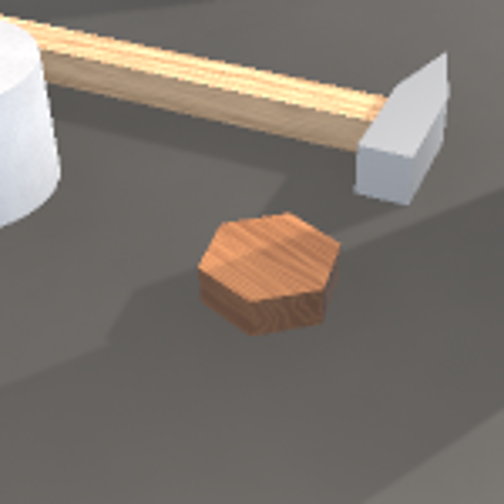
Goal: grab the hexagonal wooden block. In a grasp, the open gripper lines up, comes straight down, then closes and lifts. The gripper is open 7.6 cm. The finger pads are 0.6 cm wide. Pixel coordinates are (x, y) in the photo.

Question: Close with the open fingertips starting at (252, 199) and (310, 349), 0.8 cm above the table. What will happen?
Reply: It's held firmly, and lifts cleanly.
